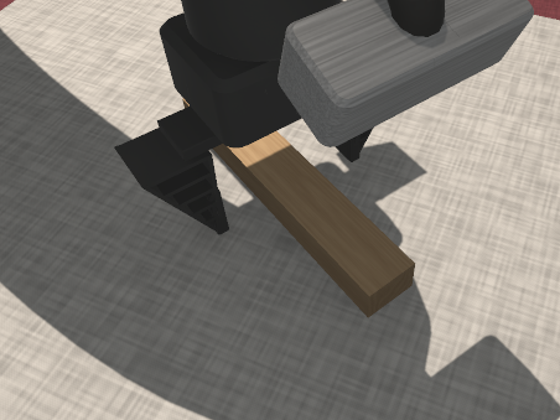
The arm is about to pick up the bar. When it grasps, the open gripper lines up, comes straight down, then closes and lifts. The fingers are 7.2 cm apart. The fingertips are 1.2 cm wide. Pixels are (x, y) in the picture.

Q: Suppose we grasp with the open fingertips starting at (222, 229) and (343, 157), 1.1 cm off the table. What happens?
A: It's held firmly, and lifts cleanly.
